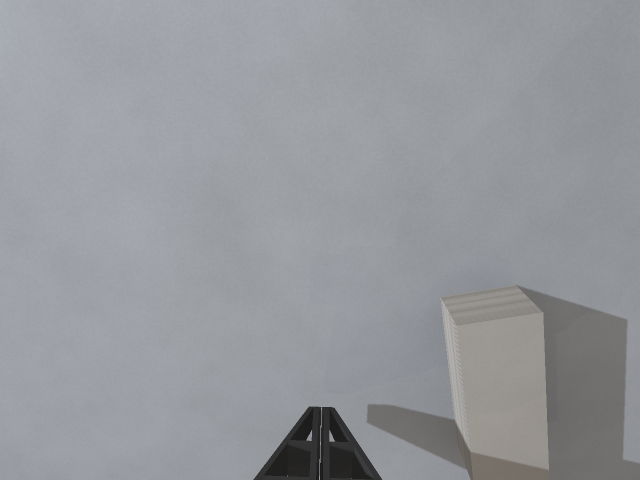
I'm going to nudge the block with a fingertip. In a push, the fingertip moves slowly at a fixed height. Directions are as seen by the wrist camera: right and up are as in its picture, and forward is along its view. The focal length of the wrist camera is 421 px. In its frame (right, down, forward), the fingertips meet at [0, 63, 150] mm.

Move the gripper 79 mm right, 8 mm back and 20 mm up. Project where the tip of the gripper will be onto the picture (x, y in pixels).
[554, 367]

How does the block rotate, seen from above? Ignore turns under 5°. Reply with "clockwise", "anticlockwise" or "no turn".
clockwise

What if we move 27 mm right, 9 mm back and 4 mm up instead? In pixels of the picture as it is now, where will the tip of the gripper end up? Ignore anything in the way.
[402, 415]

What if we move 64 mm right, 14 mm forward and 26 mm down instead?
[485, 469]

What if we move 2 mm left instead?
[317, 416]

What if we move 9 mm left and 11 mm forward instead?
[297, 404]
